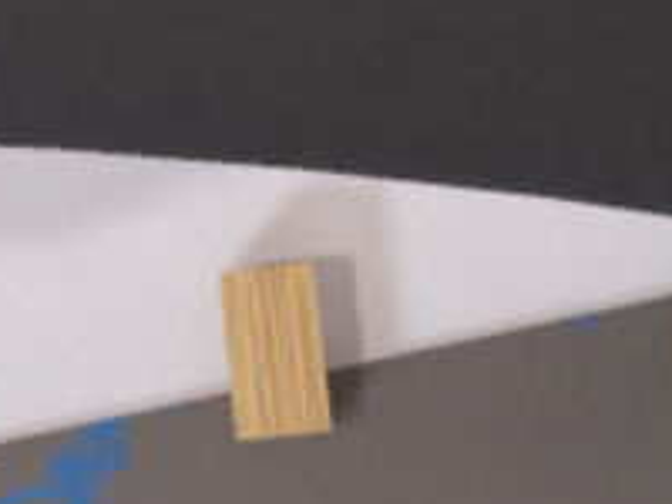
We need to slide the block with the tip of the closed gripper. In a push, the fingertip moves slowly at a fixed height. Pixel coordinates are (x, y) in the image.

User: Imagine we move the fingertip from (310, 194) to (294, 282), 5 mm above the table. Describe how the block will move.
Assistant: It slides along with almost no turn.
